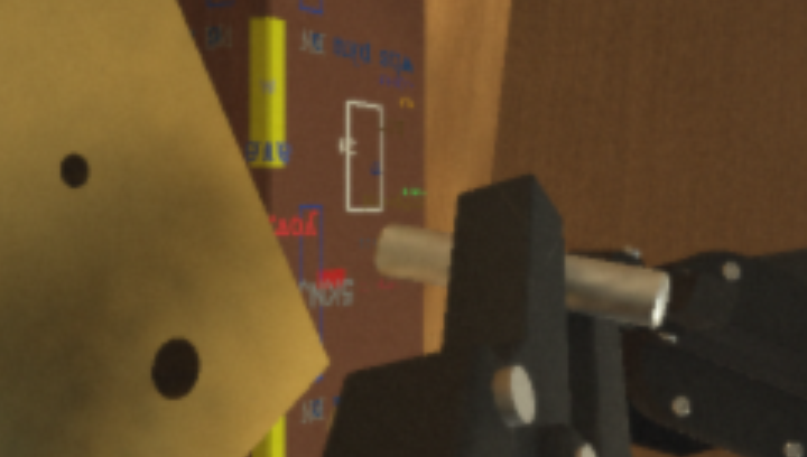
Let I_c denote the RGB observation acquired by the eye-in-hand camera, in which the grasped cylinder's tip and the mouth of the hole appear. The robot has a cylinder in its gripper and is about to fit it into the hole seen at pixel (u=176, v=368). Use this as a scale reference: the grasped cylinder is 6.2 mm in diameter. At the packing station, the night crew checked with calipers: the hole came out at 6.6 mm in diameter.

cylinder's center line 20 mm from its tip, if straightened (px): (535, 250)
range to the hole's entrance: 11.9 cm
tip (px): (383, 248)
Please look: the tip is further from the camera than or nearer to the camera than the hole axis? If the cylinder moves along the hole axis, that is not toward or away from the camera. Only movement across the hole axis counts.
further
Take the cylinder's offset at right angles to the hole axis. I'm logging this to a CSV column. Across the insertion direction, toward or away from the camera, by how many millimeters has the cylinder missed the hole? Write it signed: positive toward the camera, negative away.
-18.9
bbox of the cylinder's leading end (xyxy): [374, 226, 392, 269]
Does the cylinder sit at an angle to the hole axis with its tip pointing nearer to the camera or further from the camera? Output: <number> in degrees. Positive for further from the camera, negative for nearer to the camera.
-15.6
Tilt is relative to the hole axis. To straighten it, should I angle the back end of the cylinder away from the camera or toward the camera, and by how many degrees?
Toward the camera, 15.6 degrees
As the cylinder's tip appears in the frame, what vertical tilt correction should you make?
Tip tilted down
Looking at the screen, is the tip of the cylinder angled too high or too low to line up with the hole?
Too high
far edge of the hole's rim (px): (199, 368)
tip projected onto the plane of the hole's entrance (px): (304, 246)
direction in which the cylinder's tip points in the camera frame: [-0.96, -0.18, 0.21]
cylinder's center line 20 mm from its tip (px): (549, 279)
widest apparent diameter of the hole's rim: 63 px
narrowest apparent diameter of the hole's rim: 47 px
